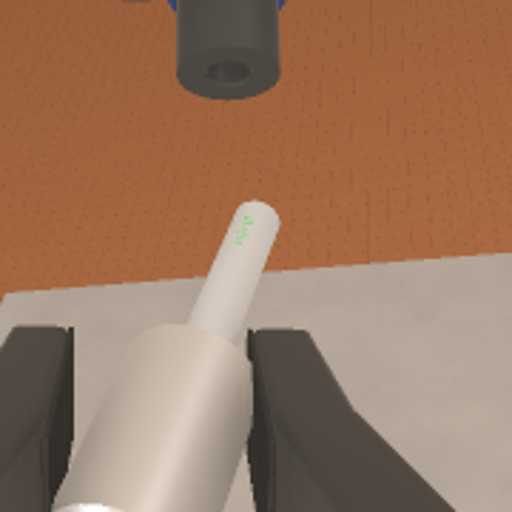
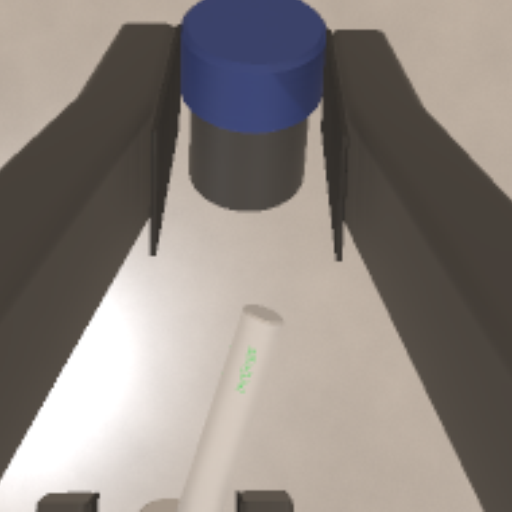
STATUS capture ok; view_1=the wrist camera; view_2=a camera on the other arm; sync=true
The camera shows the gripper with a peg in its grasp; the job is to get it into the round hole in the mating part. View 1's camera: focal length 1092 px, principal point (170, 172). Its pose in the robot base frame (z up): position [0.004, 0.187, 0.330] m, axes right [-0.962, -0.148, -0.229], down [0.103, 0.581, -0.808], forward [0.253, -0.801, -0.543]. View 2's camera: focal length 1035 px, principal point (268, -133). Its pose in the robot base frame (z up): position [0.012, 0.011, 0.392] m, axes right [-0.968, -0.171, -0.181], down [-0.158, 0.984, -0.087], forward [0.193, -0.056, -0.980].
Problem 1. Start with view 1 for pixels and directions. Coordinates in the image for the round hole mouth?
(228, 74)
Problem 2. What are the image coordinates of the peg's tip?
(258, 218)
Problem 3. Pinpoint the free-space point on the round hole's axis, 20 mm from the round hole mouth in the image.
(230, 193)
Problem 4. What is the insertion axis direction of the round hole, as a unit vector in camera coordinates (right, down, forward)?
[0.01, -0.90, 0.44]
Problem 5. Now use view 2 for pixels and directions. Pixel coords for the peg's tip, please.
(264, 313)
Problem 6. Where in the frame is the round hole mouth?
(246, 169)
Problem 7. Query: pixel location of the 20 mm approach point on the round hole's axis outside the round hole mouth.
(240, 276)
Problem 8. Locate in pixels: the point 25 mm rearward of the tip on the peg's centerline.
(208, 483)
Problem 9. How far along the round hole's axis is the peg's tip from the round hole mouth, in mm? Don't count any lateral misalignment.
24.8 mm
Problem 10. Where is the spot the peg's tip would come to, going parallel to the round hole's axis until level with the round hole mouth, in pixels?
(273, 181)
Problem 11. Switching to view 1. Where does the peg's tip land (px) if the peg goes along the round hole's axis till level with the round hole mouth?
(253, 66)
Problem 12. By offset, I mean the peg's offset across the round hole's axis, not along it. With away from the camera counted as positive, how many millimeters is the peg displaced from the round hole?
-2.0 mm
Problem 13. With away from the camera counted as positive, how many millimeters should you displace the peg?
2.0 mm
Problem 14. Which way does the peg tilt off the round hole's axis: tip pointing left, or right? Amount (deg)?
Right, 15°
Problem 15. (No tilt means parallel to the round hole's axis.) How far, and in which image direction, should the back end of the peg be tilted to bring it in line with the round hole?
15° to the right
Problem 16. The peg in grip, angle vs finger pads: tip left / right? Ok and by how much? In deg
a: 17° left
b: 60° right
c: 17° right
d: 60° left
c
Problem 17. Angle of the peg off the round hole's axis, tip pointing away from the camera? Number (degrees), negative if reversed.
30
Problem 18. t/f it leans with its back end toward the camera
true
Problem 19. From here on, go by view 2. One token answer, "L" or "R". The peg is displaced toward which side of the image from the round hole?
R
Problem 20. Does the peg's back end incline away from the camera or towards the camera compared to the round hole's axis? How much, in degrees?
Towards, 30°
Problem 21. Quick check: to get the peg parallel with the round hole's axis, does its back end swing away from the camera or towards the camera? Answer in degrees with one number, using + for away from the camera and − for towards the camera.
30
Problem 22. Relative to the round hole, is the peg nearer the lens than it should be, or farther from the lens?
Nearer
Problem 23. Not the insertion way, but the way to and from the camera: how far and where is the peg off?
2.0 mm too close to the camera
